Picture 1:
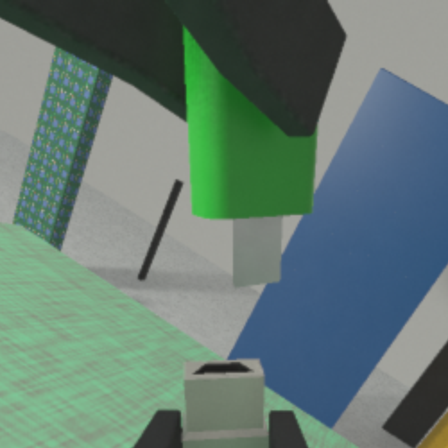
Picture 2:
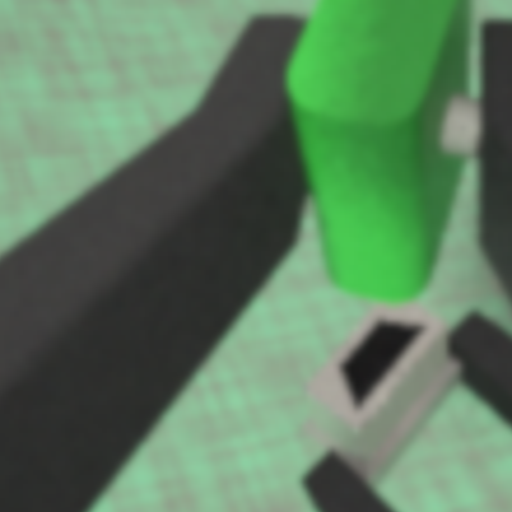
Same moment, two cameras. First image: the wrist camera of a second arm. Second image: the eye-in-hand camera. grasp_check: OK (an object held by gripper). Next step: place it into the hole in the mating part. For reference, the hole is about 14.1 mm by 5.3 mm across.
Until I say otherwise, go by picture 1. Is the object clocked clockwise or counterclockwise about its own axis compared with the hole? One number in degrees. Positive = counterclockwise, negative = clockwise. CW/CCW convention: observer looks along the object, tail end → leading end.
23
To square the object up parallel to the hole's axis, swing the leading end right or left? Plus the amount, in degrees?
0°
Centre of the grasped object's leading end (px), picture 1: (252, 282)
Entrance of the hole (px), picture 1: (223, 367)
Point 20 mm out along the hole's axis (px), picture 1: (220, 285)
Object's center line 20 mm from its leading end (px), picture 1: (253, 180)
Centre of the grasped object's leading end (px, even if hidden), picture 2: (404, 254)
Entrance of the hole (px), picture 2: (375, 355)
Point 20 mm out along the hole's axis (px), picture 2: (366, 297)
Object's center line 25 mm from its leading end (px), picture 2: (395, 154)
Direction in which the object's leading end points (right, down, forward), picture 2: [-0.01, 0.55, 0.84]
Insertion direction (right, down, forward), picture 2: [-0.01, 0.55, 0.84]
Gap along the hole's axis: 20.6 mm
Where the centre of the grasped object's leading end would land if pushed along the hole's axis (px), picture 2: (409, 317)
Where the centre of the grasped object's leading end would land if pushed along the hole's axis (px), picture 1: (251, 367)
